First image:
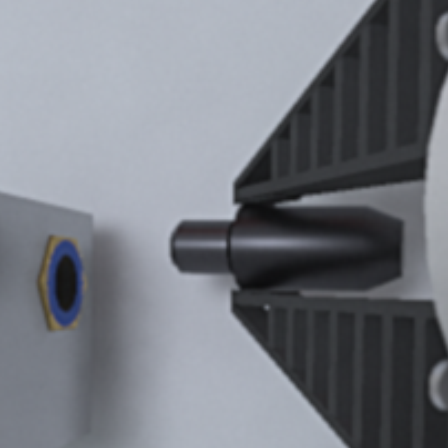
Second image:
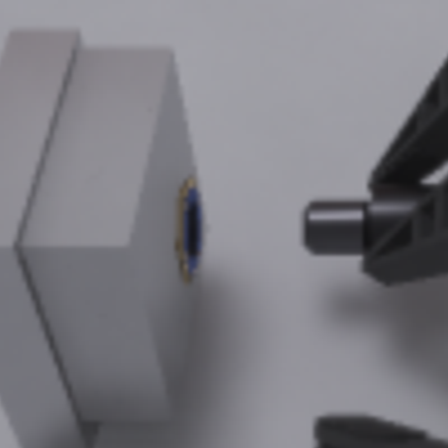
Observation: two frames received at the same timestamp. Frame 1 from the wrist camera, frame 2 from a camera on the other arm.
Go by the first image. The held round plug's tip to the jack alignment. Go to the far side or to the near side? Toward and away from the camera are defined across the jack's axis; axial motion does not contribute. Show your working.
The first image: leading end at (175, 246), jack at (66, 283)
The second image: leading end at (304, 228), jack at (192, 230)
Let g be the gap along the axis, d the offset away from the first image's camera, and s the offset downward in the first image
s ≈ -7.4 mm
In the first image it looks 21.8 mm out along the axis: 0.91 g + 0.4 d + 0.01 s = 21.8
In the second image it looks -0.6 mm across the axis (down is positive): 0.64 d + 0.76 s = -0.6
Solving: g = 20.6 mm, d = 7.9 mm
Answer: Near side
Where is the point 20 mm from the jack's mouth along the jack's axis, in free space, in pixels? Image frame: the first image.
(162, 284)
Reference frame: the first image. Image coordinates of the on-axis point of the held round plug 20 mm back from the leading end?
(271, 247)
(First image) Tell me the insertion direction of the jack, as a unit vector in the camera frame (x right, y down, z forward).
[-0.98, -0.01, 0.18]
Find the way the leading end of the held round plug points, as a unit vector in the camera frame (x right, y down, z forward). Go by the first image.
[-0.97, -0.02, 0.23]
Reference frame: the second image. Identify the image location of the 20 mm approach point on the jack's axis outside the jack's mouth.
(296, 231)
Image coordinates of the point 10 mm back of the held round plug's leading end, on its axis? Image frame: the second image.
(354, 227)
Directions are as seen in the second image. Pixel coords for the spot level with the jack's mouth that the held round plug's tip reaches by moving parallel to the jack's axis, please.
(203, 227)
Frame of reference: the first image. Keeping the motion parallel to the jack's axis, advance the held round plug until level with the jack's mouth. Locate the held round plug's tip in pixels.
(81, 247)
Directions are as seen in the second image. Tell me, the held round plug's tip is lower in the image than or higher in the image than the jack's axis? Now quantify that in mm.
Higher, 0.6 mm
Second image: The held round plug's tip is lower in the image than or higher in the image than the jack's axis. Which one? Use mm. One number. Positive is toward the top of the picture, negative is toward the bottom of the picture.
0.6
